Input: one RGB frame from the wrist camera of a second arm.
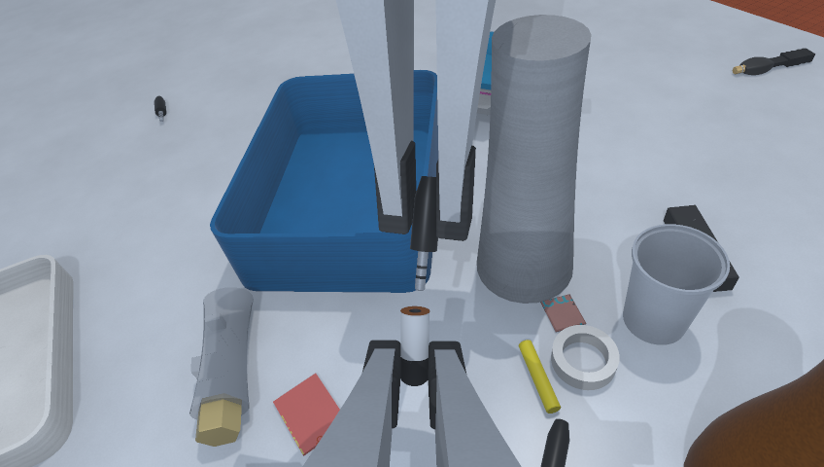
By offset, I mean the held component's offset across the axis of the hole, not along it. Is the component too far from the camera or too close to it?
Too far from the camera, by 12.4 mm.
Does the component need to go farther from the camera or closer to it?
Closer to the camera, by 12.4 mm.
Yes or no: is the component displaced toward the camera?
No
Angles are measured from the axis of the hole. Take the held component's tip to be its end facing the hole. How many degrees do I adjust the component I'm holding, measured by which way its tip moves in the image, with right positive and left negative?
4.5°
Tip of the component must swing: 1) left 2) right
2
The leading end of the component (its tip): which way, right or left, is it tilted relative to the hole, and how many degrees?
Left, 4.5°
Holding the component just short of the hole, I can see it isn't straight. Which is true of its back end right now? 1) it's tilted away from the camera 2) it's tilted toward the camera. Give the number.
1
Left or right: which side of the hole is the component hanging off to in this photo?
right
